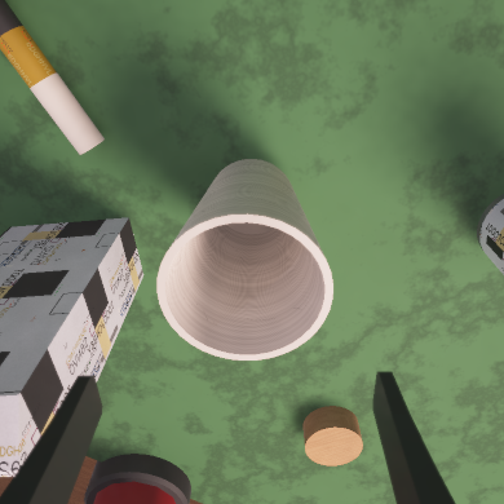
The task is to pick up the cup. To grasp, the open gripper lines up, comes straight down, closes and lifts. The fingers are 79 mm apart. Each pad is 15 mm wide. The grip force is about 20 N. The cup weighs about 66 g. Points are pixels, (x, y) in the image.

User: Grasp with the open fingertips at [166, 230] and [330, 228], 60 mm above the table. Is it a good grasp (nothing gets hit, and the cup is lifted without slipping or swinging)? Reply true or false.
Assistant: true
